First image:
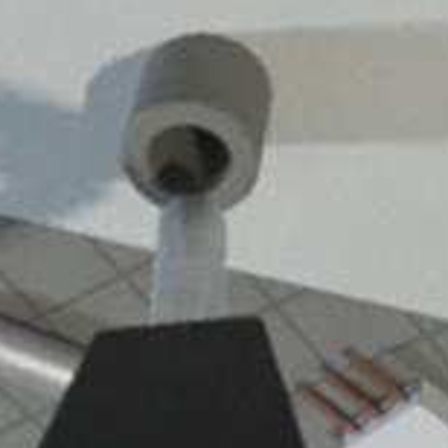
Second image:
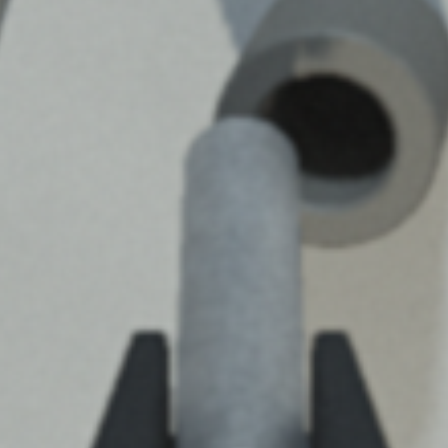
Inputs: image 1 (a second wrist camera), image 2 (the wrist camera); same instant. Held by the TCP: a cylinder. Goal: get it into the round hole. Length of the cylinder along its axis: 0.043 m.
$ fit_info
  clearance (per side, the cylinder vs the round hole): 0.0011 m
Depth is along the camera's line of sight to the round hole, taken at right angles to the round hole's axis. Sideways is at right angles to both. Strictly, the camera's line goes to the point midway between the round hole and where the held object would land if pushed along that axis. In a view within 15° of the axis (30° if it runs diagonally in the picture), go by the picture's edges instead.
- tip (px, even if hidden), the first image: x=192, y=221
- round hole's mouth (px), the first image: x=189, y=162
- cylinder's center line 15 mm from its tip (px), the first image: x=189, y=280
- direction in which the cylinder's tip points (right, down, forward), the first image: [0.02, -0.54, 0.84]
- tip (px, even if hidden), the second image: x=240, y=161
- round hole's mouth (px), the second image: x=324, y=142
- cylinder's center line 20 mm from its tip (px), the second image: x=240, y=309
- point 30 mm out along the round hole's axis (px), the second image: x=253, y=307
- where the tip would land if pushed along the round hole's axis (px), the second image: x=251, y=140
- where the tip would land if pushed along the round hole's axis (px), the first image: x=197, y=198

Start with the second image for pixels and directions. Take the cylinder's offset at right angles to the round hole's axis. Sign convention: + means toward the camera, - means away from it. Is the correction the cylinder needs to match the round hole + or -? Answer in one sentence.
The correction is +.

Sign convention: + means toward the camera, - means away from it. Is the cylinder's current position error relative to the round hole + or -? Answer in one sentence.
The error is -.

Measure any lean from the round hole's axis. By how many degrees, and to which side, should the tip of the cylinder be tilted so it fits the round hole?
12.8° to the right

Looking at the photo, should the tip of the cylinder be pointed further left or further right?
It should be pointed further right.

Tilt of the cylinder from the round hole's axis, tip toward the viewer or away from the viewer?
toward

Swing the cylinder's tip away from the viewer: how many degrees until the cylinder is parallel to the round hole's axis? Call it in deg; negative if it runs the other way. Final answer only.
3.5

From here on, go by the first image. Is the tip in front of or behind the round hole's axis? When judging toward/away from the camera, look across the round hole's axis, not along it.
behind

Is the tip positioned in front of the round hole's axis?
no

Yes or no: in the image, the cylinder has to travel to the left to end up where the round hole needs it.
Yes

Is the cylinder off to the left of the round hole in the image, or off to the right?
It's off to the right.
